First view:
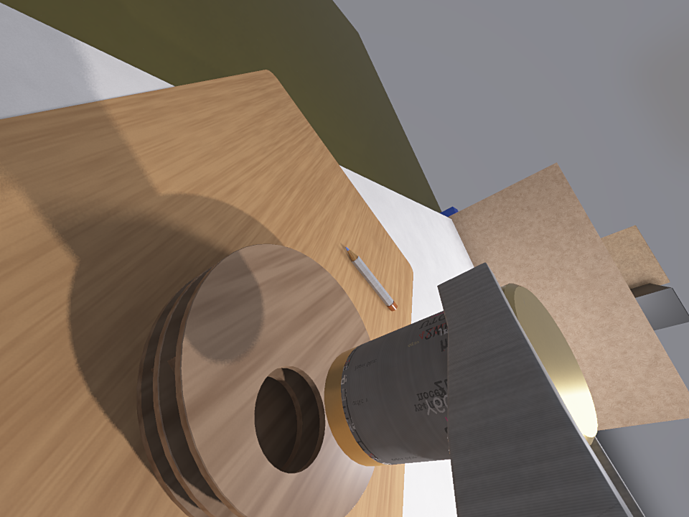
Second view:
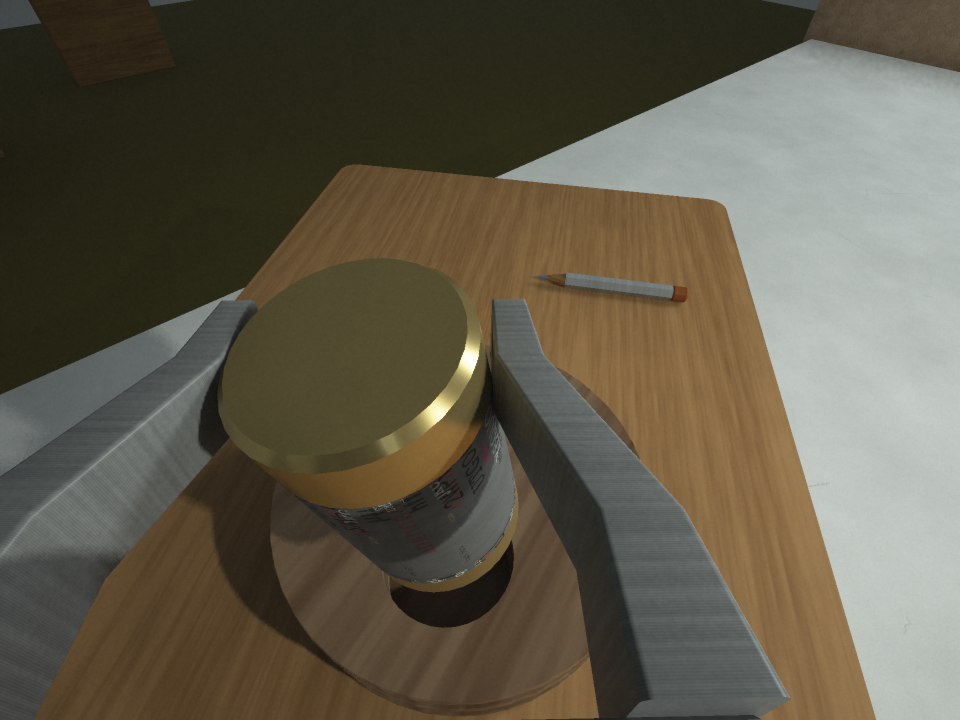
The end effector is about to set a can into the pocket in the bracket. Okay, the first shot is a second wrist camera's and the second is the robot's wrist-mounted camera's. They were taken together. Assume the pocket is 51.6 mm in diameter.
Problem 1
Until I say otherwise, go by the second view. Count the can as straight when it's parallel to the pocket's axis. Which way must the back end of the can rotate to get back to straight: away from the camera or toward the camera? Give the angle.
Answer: Away from the camera, 3°

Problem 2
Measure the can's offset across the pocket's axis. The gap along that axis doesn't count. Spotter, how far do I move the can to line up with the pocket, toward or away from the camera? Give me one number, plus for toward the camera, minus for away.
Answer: -2.6 mm

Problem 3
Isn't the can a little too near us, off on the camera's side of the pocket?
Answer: Yes

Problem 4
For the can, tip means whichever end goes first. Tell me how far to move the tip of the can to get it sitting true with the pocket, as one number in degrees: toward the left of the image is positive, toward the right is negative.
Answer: 9°

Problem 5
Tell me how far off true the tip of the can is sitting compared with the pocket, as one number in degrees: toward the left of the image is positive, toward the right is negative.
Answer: -9°
